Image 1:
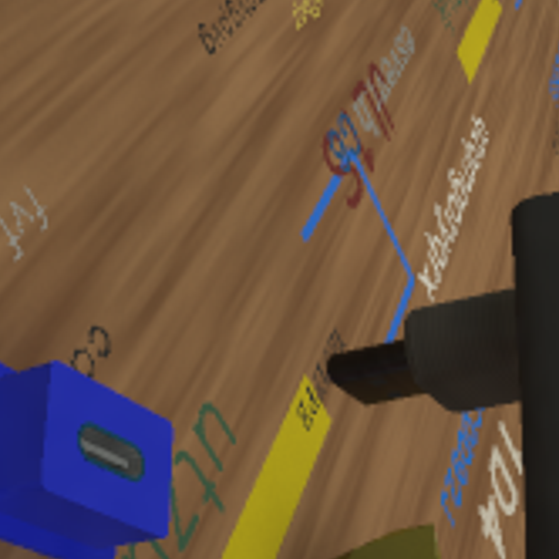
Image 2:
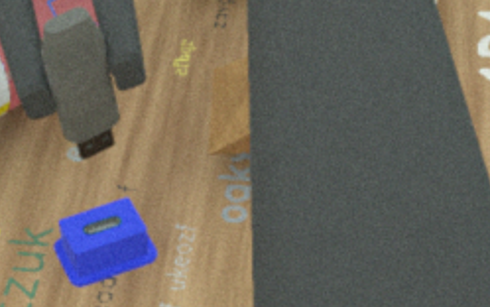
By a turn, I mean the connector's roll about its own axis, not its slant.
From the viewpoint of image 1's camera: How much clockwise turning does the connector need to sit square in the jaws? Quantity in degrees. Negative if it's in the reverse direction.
18
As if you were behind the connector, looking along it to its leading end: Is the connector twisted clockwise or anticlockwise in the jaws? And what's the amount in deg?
anticlockwise, 18 deg
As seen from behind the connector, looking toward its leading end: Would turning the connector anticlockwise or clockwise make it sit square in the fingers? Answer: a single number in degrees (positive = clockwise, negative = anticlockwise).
18
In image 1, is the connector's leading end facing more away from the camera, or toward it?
away
